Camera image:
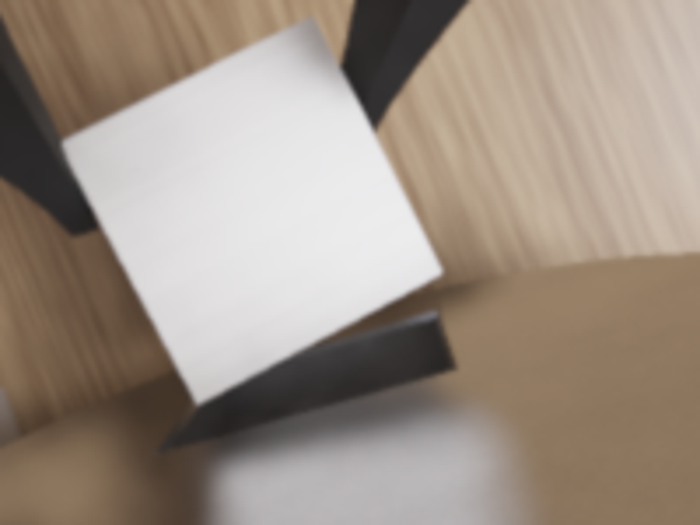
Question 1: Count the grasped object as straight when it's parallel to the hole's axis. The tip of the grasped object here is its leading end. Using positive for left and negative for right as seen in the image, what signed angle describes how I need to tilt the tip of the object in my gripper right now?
9°

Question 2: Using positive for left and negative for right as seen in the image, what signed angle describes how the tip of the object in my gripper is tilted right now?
-9°

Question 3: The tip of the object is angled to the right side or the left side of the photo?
It is angled to the right side.
